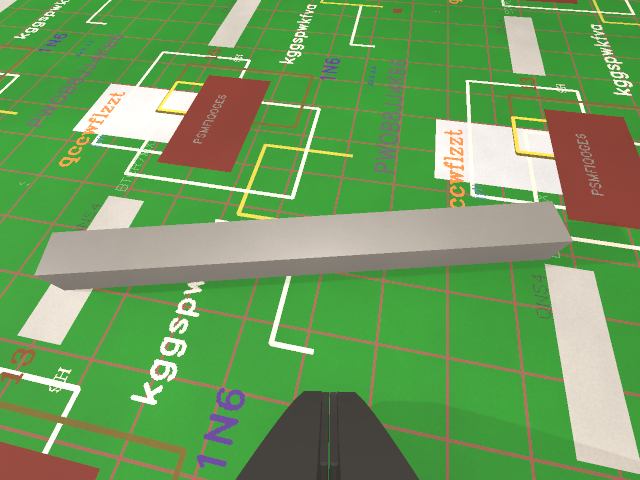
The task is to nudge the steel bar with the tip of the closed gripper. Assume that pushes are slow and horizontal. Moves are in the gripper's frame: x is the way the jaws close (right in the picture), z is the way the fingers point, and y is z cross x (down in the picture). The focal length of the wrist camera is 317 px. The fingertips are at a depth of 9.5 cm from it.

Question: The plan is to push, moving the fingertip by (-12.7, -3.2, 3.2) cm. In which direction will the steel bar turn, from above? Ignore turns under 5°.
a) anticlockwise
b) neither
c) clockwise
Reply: b
